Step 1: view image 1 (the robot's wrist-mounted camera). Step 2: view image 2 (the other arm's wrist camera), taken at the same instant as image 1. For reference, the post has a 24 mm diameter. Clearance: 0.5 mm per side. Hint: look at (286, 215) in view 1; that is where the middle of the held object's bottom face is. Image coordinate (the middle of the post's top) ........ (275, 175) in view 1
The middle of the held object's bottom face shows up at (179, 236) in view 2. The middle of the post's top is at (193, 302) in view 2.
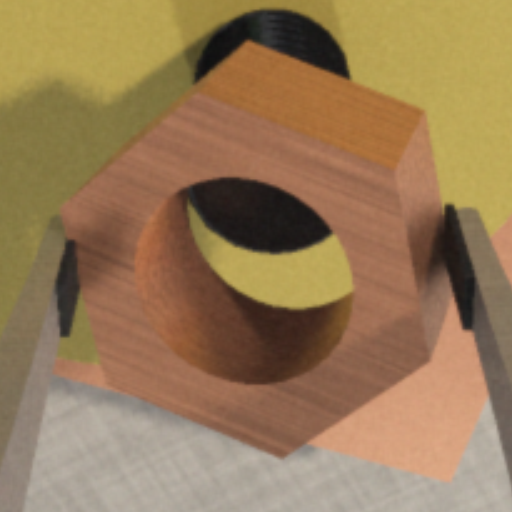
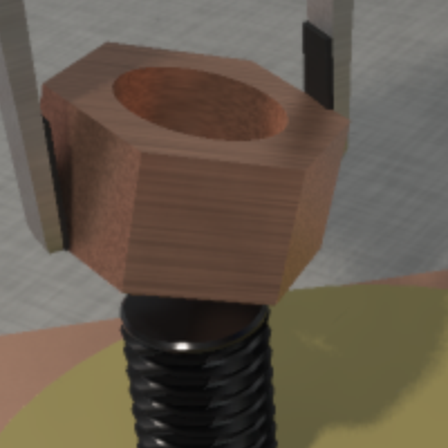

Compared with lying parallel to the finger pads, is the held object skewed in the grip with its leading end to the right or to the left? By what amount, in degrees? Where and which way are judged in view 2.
15 degrees left
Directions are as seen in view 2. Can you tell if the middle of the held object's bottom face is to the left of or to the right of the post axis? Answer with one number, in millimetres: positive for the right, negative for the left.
-1
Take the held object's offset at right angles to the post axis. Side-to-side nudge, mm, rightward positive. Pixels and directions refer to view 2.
1 mm
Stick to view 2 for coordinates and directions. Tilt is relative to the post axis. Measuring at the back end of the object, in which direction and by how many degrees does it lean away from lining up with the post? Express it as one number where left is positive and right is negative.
-14°
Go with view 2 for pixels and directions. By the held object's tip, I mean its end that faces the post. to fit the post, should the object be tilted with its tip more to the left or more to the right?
right
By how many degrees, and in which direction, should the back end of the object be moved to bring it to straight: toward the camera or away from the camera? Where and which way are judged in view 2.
5°, toward the camera
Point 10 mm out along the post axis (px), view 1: (276, 206)
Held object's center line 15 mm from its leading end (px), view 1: (254, 264)
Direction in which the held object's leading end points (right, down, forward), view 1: [0.27, -0.38, 0.88]
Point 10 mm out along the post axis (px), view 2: (187, 245)
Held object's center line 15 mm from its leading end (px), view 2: (194, 139)
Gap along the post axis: 12 mm
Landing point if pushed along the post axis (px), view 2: (185, 303)
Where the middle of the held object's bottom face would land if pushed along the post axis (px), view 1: (284, 178)
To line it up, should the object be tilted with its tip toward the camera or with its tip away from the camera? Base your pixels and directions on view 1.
Tilt it 2° with its tip toward the camera.
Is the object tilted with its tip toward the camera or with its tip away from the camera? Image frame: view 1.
It's tilted 2° with its tip away from the camera.
